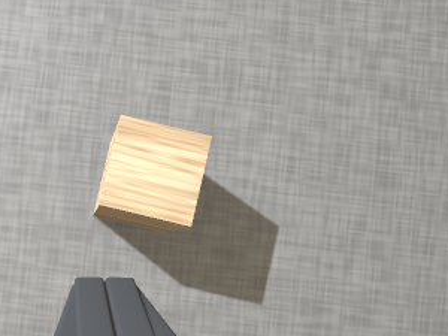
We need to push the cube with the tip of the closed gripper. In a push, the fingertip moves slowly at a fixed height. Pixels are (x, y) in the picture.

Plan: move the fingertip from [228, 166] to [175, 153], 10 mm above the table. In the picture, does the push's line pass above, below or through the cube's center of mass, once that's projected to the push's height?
Above it

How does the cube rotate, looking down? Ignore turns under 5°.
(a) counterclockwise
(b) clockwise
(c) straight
a
